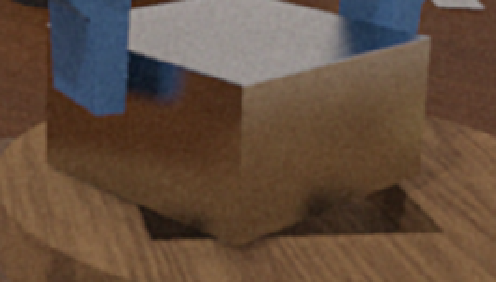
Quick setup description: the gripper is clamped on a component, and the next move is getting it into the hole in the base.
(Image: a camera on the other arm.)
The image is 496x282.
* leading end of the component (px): (234, 169)
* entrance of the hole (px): (265, 181)
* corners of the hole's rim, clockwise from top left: (110, 137), (352, 136), (445, 232), (151, 241)
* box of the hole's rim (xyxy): [110, 136, 445, 241]
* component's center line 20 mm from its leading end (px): (238, 78)
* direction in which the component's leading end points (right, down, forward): [-0.05, 0.98, 0.21]
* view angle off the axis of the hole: 70°
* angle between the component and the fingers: 2°
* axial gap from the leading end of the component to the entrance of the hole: 0.0021 m
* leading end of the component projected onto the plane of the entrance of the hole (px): (233, 179)
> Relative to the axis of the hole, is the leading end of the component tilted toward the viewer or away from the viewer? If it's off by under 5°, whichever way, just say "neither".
neither
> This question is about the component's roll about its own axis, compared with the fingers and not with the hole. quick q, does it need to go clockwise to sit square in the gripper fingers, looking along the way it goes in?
yes
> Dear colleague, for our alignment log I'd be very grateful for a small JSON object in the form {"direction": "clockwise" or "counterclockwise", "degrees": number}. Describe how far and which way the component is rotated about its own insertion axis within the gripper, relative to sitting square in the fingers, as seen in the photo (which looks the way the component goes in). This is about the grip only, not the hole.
{"direction": "counterclockwise", "degrees": 14}
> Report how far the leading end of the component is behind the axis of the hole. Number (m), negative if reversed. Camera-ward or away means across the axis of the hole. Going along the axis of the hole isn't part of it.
-0.0001
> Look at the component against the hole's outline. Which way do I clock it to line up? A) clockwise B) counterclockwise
A
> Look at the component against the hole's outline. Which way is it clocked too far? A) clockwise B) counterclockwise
B
